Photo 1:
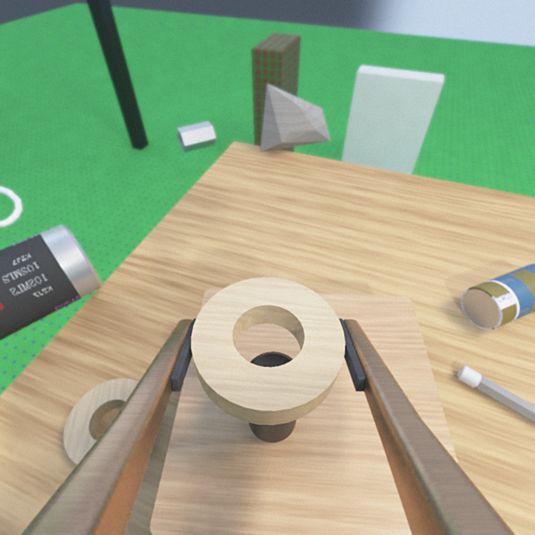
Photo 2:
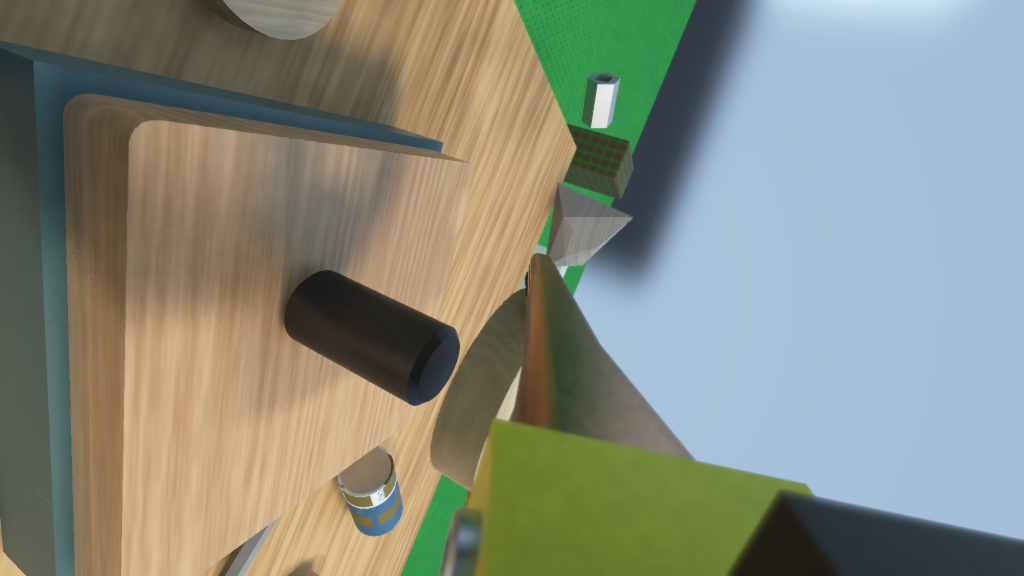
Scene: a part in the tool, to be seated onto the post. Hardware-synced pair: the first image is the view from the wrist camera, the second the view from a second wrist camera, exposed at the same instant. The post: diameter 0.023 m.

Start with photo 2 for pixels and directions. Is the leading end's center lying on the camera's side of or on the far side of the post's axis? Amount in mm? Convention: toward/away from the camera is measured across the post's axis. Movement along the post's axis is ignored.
Far side, 1.5 mm
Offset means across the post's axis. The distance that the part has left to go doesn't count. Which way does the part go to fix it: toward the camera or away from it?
Toward the camera, 1.5 mm.
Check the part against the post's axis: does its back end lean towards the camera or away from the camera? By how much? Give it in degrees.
Away, 2°
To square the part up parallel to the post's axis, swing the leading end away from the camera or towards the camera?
Away
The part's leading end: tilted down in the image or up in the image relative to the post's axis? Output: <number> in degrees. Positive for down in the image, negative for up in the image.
-1
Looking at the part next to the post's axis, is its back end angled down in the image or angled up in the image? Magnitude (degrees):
Down, 1°
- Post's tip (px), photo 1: [273, 375]
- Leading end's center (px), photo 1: [267, 351]
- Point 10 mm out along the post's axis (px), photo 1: [273, 363]
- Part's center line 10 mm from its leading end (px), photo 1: [268, 336]
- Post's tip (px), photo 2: [440, 369]
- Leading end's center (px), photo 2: [488, 377]
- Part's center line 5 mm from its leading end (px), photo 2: [504, 386]
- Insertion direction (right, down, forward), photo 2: [-0.87, -0.37, 0.32]
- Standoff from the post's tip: 12.5 mm
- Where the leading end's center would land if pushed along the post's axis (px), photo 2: [448, 357]
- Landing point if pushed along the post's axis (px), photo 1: [267, 367]
